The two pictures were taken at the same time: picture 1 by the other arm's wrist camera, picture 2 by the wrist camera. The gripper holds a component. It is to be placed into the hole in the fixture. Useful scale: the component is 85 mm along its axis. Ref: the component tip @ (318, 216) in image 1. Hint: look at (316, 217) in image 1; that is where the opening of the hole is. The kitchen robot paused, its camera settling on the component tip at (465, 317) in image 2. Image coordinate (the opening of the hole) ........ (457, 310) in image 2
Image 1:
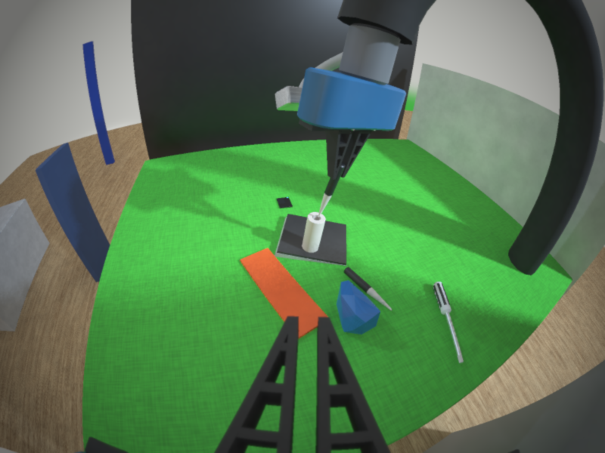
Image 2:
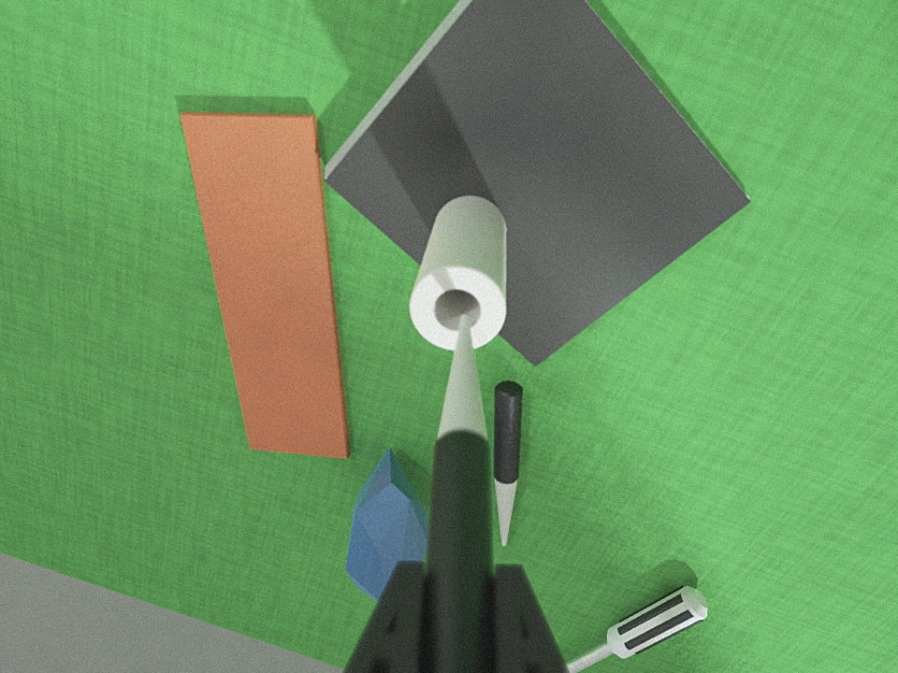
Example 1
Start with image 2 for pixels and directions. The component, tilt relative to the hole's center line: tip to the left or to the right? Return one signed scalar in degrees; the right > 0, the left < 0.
-4
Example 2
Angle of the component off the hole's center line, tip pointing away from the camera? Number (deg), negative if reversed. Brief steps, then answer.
If it were straight, the component would be seen about 29° from end-on
It's seen about 38° from end-on
Its rear end leans 38 - 29 = 9° further from the camera, so its tip points nearer to the camera
Answer: -9
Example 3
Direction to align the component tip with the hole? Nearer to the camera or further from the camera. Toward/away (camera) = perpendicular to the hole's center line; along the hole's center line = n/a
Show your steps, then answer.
Image 2: tip at (465, 317), hole at (457, 310)
Image 1: tip at (318, 216), hole at (316, 217)
Let g be the gap along the axis, d the offset away from image 2's camera, and s the offset to the right in image 2
s ≈ 2.2 mm
In image 2 it looks 1.4 mm out along the axis: 0.48 g + 0.88 d - 0.01 s = 1.4
In image 1 it looks 1.7 mm out along the axis: 0.79 g - 0.47 d + 0.38 s = 1.7
Solving: g = 1.6 mm, d = 0.8 mm
Answer: Nearer
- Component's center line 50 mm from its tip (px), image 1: (330, 187)
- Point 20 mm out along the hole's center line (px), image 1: (319, 205)
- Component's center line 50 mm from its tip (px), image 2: (461, 487)
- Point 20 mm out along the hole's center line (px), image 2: (450, 354)
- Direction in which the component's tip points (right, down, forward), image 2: [0.03, -0.64, 0.77]
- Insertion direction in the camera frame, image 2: [0.09, -0.52, 0.85]
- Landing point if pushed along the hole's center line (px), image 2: (465, 314)
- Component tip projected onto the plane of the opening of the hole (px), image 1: (318, 217)
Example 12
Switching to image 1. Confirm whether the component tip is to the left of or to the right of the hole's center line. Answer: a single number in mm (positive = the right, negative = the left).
2.2
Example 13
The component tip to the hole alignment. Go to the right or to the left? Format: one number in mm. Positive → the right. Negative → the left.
-2.2
